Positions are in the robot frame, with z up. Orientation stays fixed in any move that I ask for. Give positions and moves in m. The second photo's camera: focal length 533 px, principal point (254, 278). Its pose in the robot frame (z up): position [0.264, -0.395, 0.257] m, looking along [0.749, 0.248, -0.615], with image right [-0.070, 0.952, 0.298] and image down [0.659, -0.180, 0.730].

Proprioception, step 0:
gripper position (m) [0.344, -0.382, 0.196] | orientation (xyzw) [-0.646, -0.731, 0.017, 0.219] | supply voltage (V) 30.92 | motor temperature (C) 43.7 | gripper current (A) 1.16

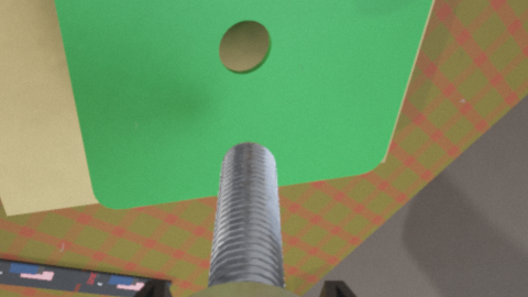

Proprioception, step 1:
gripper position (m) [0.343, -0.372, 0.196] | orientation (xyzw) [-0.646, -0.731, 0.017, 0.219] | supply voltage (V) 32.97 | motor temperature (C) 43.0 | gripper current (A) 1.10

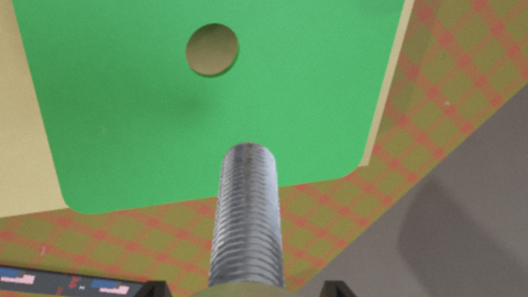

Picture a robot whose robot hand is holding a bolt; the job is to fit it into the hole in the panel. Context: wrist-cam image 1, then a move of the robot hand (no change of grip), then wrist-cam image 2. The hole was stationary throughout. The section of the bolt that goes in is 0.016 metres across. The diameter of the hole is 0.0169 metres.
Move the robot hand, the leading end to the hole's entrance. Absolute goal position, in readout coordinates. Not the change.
[0.325, -0.374, 0.163]
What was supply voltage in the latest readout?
32.97 V
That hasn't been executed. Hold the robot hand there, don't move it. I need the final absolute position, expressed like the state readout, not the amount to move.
[0.343, -0.372, 0.196]
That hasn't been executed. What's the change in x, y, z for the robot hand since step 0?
[-0.001, 0.010, 0.000]
